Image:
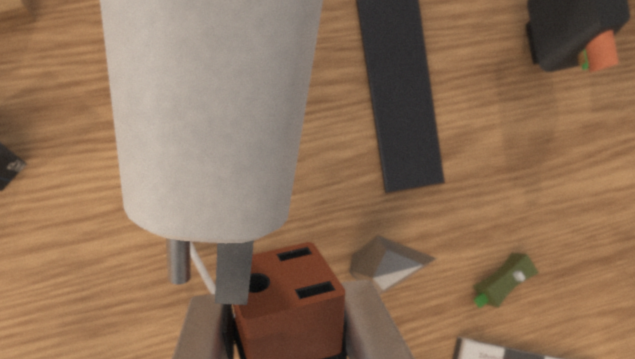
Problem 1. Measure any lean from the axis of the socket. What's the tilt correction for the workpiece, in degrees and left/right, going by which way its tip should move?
11° right
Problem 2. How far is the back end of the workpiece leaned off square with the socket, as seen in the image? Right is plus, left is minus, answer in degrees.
11°
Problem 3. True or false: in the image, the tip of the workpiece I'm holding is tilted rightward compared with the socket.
False
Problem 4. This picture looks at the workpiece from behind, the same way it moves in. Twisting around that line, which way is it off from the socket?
Clockwise.
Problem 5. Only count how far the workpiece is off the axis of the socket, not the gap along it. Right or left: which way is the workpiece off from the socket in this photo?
It's off to the left.
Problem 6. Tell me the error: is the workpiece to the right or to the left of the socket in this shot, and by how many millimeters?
To the left, 16 millimeters
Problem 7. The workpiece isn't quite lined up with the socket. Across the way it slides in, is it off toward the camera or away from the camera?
toward
